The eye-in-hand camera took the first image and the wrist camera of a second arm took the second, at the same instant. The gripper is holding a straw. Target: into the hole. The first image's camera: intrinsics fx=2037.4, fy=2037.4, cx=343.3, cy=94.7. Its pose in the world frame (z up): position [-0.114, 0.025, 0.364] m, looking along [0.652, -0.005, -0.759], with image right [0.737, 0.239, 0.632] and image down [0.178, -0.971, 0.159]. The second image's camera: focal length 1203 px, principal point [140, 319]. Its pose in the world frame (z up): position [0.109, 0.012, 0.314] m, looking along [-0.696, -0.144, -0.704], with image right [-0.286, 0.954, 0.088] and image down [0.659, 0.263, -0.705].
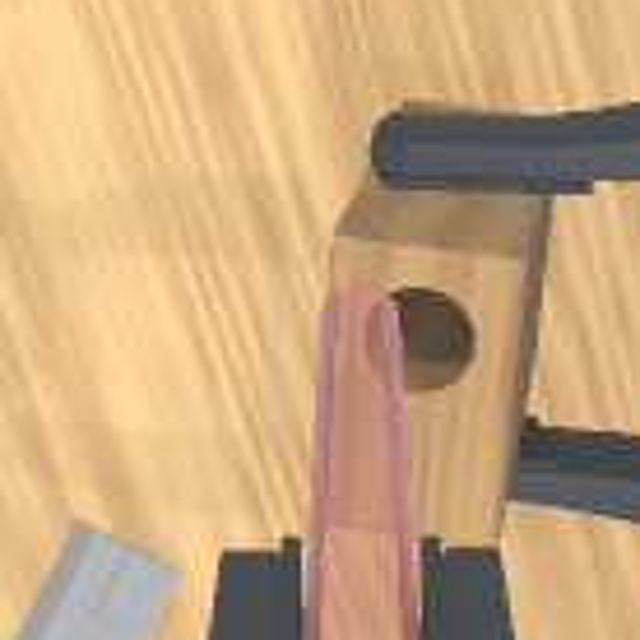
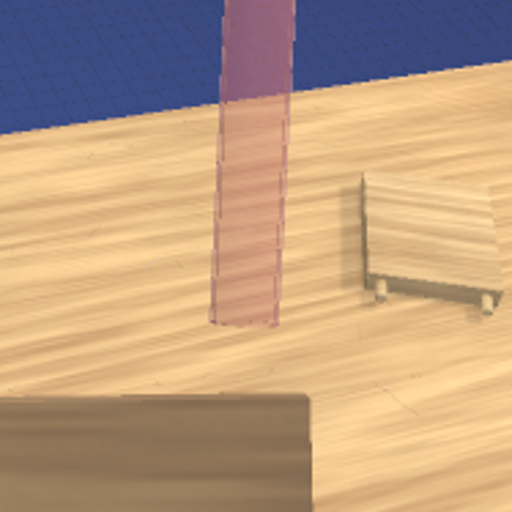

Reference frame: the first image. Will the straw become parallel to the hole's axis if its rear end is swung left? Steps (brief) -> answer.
Tip at [359, 319]
50 mm back along its center line: [360, 552]
If it were straight, that would be at [247, 575]
The difference has a component of 96.9 px right
At about 14.26 px/mm, that's 96.9 / 14.26 = 6.8 mm
Its rear end leans asin(6.8 / 50) = 8° that way, so its tip points left
Final answer: yes
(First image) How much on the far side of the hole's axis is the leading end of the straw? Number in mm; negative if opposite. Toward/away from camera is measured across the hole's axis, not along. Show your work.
The first image: tip at [359, 319], hole at [419, 340]
The second image: tip at [243, 323], hole at [206, 393]
Let g be the gap along the axis, d the offset away from the first image's camera, and s the offset to the right in the first image
s ≈ -6.1 mm
In the first image it looks 0.0 mm out along the axis: 0.39 g + 0.92 d + 0.04 s = 0.0
In the second image it looks 7.5 mm out along the axis: 1.0 g = 7.5
Solving: g = 7.5 mm, d = -2.9 mm
Final answer: -2.9
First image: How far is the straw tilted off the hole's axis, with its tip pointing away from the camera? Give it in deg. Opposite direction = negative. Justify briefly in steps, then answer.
Tip at [359, 319]
50 mm back along its center line: [360, 552]
If it were straight, that would be at [247, 575]
The difference has a component of 60.0 px closer to the camera
At about 12.63 px/mm, that's 60.0 / 12.63 = 4.8 mm
Its rear end leans asin(4.8 / 50) = 6° that way, so its tip points farther from the camera
Final answer: 6
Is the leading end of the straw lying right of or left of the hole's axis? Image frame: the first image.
left
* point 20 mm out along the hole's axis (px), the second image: [203, 202]
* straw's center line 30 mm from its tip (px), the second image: [258, 41]
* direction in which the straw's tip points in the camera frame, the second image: [-0.04, 0.99, 0.09]
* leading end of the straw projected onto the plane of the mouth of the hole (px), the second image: [245, 393]
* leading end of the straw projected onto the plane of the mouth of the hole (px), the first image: [371, 291]
